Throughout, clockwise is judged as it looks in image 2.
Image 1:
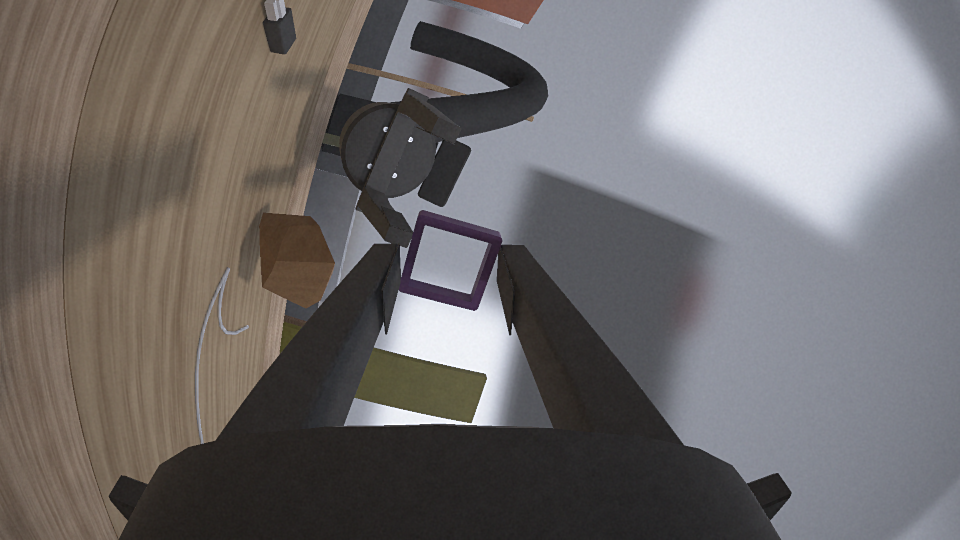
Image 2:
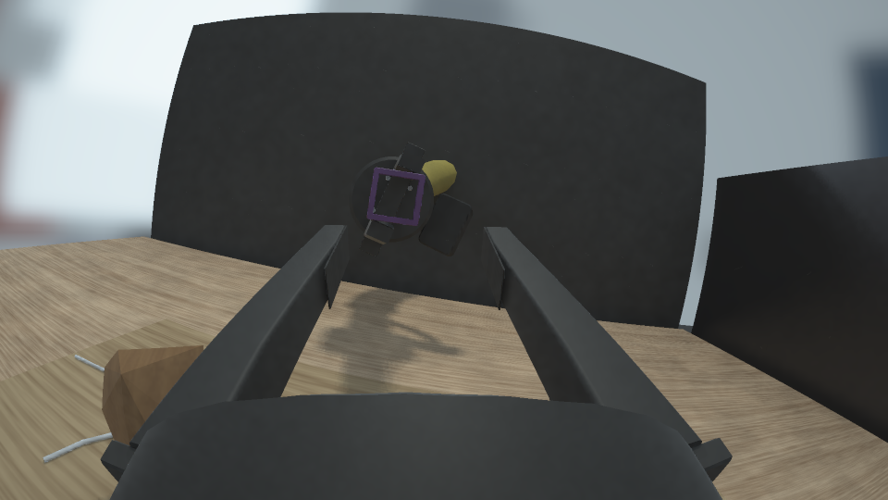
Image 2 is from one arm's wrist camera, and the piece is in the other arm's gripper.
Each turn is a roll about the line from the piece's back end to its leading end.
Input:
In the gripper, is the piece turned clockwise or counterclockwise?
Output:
Counterclockwise

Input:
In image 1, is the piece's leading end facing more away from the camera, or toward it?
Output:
Away

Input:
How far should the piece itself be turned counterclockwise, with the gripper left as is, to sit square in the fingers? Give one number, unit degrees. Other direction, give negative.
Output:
-16
